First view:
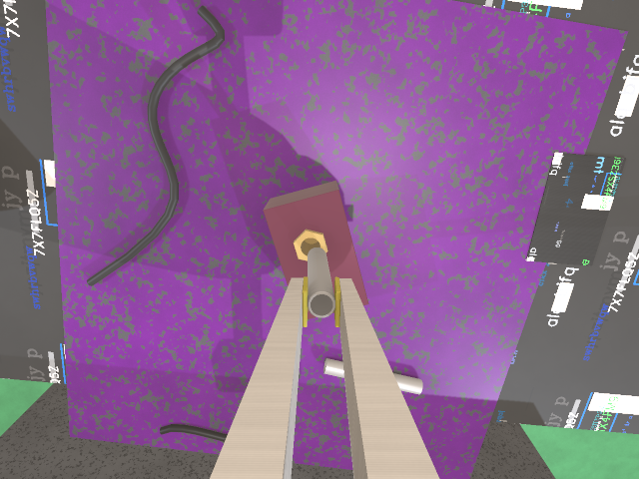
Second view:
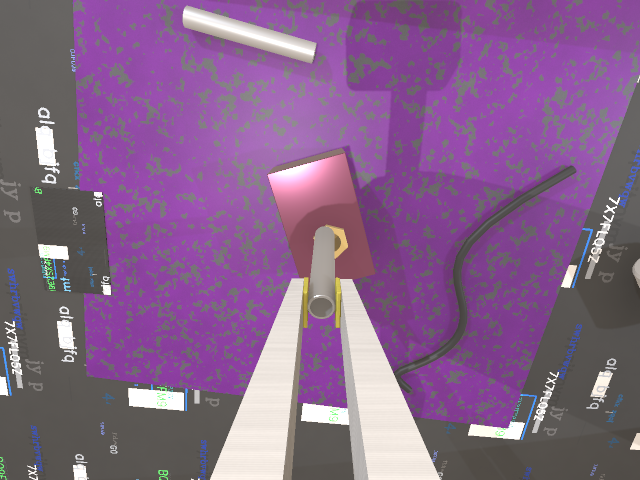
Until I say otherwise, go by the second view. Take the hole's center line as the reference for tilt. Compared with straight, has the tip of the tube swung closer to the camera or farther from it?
closer

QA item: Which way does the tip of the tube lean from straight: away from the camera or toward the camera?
The tip leans 5.2° toward the camera.

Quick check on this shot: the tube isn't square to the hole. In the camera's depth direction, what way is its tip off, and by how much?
Toward the camera, 5.2°

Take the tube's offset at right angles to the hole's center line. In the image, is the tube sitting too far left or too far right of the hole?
Left

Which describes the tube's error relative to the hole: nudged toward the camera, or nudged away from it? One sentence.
It's nudged toward the camera.

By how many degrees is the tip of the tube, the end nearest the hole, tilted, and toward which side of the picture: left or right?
2.1° to the right

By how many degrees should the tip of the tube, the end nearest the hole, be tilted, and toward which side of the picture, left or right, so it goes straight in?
2.1° to the left

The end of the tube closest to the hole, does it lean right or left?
It leans right.
